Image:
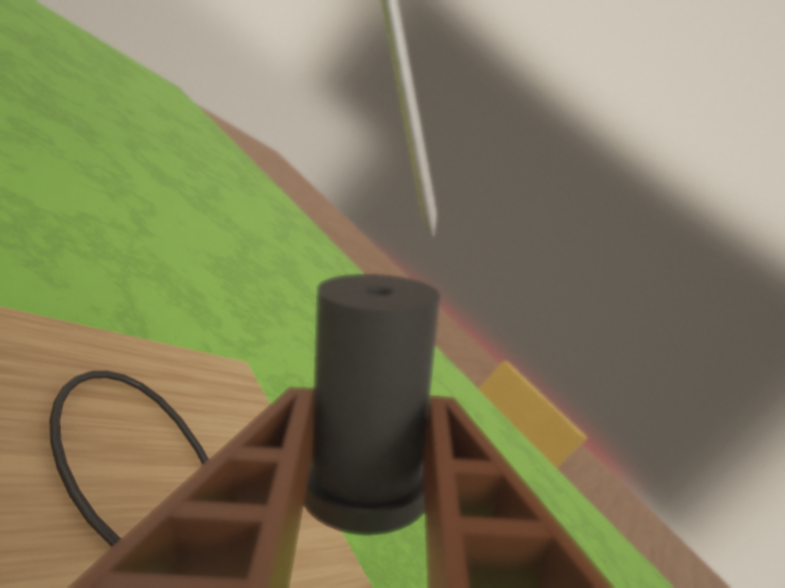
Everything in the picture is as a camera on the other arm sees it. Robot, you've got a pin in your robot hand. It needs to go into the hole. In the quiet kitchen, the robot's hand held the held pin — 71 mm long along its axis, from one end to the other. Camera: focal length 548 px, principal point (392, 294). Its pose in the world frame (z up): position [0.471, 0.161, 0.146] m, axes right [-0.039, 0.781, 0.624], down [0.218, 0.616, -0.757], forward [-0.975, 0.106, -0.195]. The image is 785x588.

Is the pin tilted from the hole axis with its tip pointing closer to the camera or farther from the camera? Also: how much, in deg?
0°
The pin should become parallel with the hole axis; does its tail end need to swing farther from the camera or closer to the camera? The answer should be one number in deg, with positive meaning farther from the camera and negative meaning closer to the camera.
0
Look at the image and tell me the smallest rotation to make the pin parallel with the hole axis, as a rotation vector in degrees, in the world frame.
[-16, -1, 1]
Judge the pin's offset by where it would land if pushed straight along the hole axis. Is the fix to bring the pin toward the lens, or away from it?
Toward the lens, 5.4 mm.
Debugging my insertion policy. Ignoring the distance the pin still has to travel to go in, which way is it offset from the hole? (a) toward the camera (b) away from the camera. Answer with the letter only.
b
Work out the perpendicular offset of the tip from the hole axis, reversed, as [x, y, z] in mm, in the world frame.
[5.4, -5.0, -3.9]
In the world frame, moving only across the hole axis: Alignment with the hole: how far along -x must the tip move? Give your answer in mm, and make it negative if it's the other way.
-5.4
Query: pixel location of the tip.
(433, 236)
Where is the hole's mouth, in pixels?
(378, 290)
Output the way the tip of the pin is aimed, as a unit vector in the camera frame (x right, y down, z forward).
[0.20, 0.94, 0.28]
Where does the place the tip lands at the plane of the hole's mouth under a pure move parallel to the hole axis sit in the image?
(428, 282)
